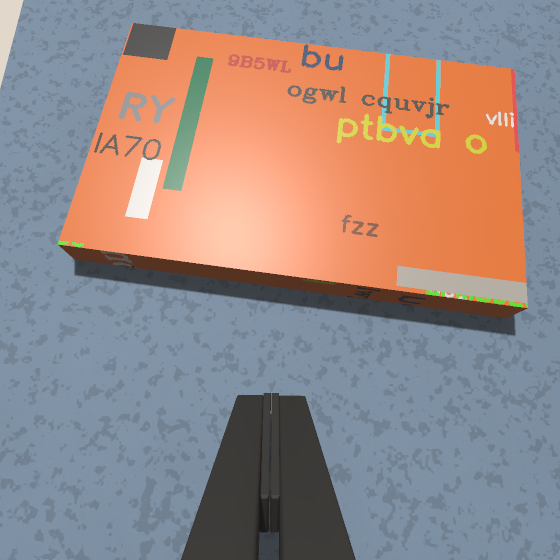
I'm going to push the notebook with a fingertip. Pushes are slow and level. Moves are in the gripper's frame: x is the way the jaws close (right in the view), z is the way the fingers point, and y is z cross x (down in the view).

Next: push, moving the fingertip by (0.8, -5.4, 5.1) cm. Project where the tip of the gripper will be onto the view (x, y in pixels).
(297, 186)

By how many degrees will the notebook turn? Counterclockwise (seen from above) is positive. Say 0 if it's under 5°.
0
